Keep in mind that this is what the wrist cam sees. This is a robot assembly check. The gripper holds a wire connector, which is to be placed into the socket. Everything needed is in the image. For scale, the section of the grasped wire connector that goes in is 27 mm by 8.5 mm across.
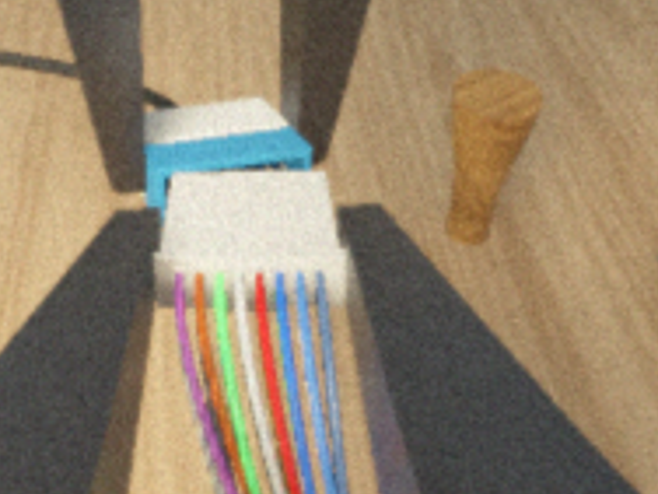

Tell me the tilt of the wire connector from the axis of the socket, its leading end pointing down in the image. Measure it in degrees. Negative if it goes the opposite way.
-3

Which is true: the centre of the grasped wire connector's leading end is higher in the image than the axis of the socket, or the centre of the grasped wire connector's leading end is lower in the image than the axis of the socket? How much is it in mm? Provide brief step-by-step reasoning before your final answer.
Leading end at x=249, y=192, socket at x=236, y=188
Gap along the axis ≈ 7.5 mm
Pushed straight in, it lands at x=237, y=176
Its miss has a component of 12.5 px up in the image
Scale that way ≈ 4.82 px/mm
Offset = 12.5 / 4.82 = 2.6 mm
Answer: 2.6 mm higher

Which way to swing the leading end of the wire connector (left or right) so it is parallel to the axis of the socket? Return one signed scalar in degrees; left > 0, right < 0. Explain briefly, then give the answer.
Leading end at x=249, y=192
20 mm back along its center line: x=249, y=251
If it were straight, that would be at x=287, y=243
The difference has a component of 36.1 px left
At about 5.96 px/mm, that's 36.1 / 5.96 = 6.1 mm
Its back end leans asin(6.1 / 20) = 18° that way, so its leading end points right
Answer: 18

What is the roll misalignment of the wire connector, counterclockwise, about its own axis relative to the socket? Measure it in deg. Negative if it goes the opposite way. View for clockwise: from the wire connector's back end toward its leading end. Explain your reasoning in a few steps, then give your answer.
Across its leading end, its midline runs from x=174, y=193 to x=324, y=191
Matched to the socket, that would run from x=174, y=193 to x=324, y=191
So it's rolled about 0°
Answer: 0

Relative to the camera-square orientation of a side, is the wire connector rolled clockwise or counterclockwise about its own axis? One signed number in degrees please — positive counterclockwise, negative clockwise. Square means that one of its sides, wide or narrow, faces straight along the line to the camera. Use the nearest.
1
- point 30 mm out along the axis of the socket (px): x=291, y=265
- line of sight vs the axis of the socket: 30 degrees
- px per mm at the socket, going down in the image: 4.8
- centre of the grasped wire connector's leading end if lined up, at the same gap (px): x=248, y=205
